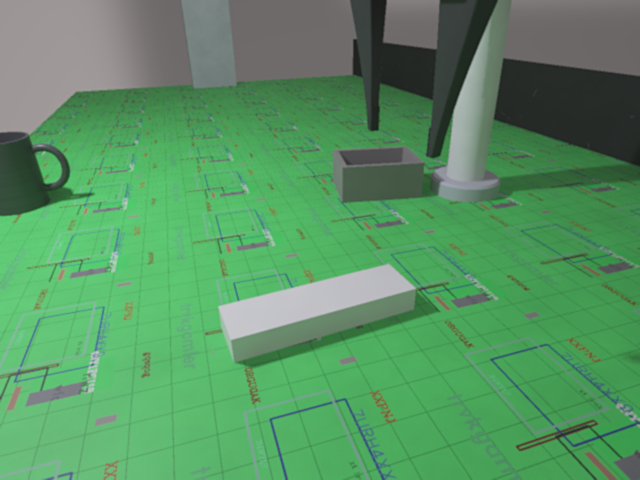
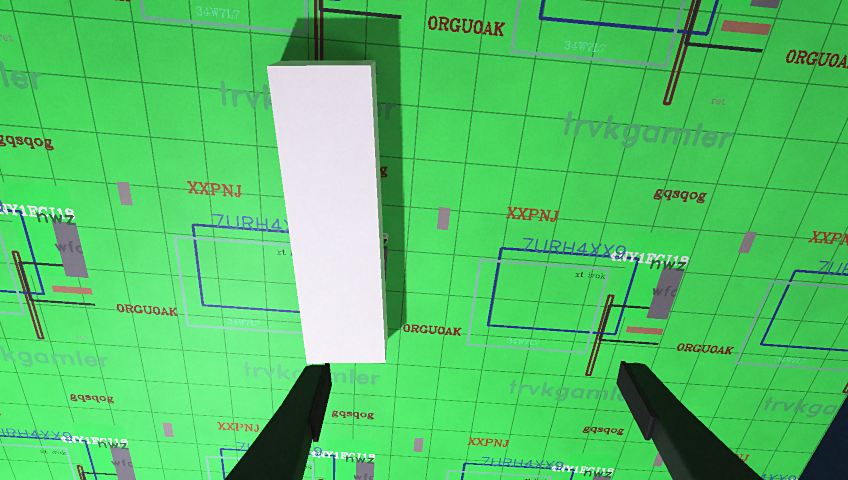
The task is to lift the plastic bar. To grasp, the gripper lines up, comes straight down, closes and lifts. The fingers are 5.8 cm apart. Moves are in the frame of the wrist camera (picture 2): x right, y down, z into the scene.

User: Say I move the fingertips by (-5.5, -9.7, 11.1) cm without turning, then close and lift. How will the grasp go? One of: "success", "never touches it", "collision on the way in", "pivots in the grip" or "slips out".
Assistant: success

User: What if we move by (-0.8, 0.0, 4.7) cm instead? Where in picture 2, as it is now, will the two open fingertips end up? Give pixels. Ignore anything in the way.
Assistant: (332, 331) and (527, 329)
